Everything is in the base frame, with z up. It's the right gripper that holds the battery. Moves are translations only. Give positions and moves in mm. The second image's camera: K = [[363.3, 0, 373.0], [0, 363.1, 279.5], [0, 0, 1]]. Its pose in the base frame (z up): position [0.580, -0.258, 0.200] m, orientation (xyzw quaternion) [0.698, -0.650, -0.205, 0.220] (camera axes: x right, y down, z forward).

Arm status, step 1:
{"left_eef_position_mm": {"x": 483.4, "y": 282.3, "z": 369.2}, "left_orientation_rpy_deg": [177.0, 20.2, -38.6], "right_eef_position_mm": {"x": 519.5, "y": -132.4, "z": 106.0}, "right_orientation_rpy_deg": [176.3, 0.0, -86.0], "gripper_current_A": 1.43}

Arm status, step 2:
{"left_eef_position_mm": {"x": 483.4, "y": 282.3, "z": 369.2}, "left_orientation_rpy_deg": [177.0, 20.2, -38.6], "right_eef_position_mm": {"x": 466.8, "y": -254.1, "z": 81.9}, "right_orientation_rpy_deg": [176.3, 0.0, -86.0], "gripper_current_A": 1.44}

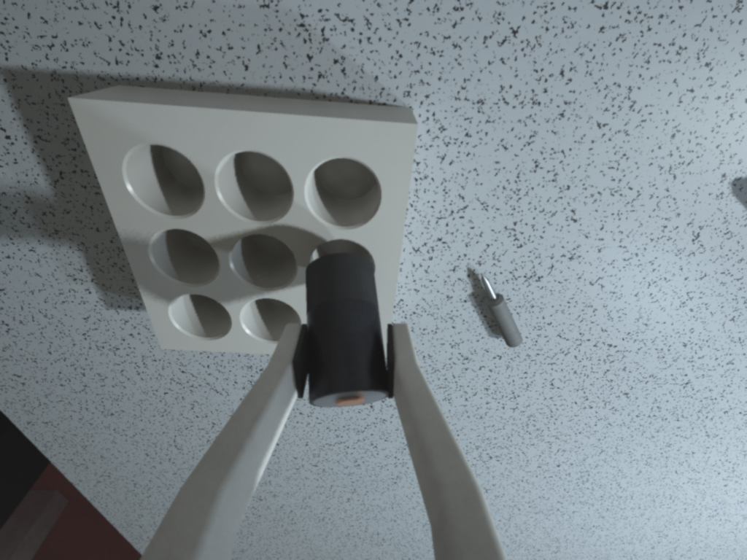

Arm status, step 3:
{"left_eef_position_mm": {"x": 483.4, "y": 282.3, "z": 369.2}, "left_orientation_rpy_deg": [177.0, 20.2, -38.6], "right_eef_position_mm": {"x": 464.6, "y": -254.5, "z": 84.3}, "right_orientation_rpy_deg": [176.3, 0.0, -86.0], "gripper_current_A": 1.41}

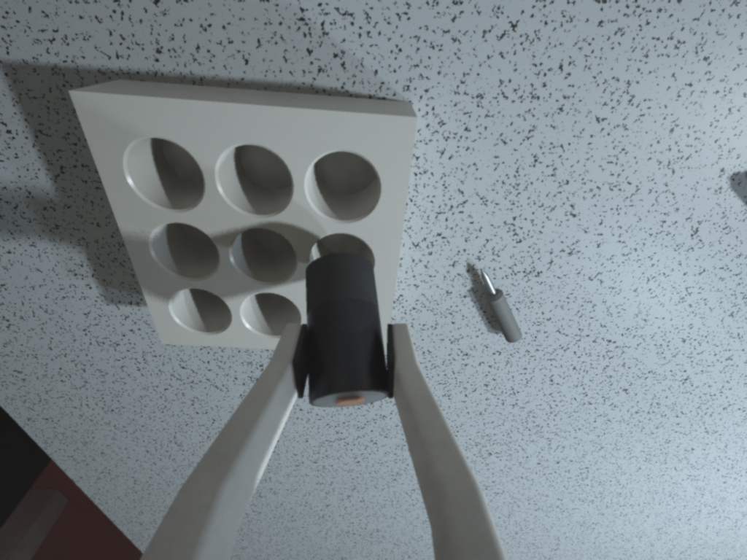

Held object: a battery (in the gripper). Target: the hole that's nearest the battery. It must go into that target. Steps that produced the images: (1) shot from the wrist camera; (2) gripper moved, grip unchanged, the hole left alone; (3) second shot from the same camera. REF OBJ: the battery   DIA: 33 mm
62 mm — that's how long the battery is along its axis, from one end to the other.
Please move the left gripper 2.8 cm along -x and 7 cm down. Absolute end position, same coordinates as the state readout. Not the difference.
{"x": 455.4, "y": 282.3, "z": 299.2}

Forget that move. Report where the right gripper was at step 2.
{"x": 466.8, "y": -254.1, "z": 81.9}

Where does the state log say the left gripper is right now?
{"x": 483.4, "y": 282.3, "z": 369.2}
